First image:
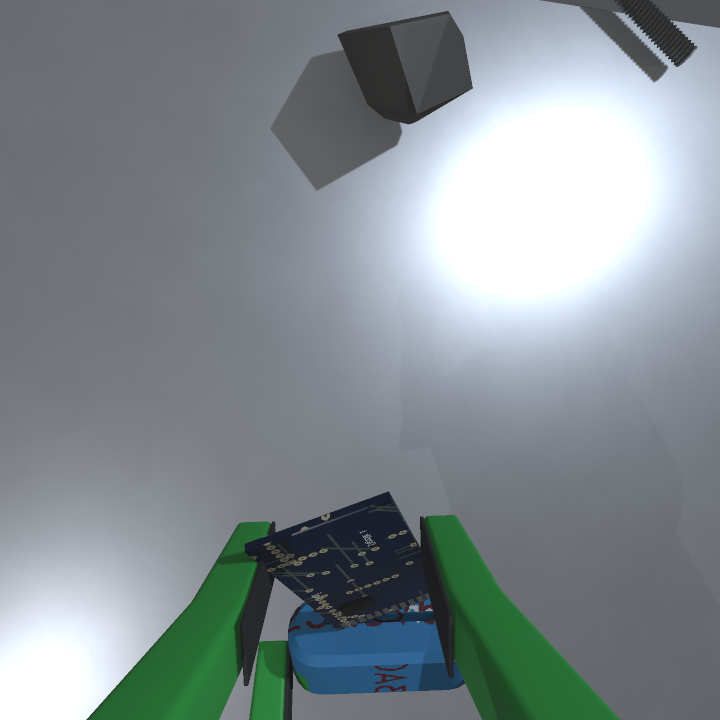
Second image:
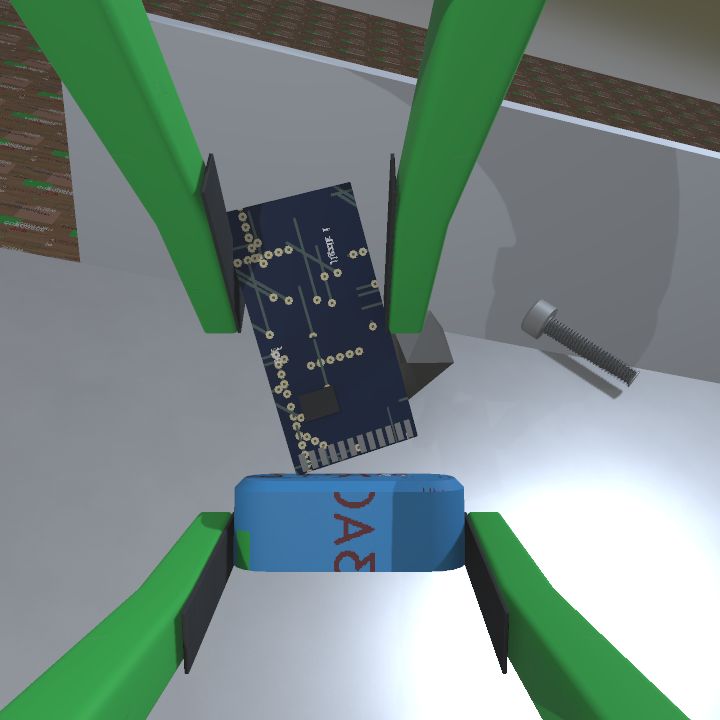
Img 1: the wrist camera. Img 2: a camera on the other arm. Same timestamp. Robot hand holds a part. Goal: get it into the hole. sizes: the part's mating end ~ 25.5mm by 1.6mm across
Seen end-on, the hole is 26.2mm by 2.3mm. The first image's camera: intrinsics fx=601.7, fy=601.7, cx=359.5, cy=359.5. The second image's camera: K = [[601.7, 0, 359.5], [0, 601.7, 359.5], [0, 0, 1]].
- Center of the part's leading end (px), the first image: (390, 608)
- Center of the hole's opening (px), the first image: (381, 617)
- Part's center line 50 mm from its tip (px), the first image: (320, 525)
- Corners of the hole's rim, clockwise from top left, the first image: (324, 614), (436, 610), (437, 620), (324, 624)
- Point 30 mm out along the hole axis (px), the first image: (381, 542)
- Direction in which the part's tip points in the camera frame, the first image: [0.27, 0.59, 0.76]
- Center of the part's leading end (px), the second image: (357, 455)
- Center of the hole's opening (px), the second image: (346, 476)
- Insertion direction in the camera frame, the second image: [0.00, 1.00, -0.08]
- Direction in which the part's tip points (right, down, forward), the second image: [0.26, 0.96, 0.13]
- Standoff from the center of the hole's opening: 0.0042 m
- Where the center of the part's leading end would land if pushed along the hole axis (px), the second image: (357, 476)
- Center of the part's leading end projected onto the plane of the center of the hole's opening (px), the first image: (390, 618)
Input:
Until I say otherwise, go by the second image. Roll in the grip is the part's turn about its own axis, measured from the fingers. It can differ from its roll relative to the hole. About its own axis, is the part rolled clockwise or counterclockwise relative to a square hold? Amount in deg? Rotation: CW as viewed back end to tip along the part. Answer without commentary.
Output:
Counterclockwise, 12.2°
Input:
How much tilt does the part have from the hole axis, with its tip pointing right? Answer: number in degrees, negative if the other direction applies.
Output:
15.4
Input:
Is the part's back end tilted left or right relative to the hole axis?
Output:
Left
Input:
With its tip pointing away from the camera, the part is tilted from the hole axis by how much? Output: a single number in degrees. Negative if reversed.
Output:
12.4
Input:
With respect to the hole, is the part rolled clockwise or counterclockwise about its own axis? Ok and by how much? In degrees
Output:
Counterclockwise, 10.5°
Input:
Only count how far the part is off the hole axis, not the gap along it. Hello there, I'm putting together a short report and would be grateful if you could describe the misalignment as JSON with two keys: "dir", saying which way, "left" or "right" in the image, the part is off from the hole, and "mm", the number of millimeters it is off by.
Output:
{"dir": "right", "mm": 2.2}
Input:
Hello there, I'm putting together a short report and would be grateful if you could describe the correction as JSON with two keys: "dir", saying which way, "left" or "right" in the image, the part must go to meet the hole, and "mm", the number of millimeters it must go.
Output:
{"dir": "left", "mm": 2.2}
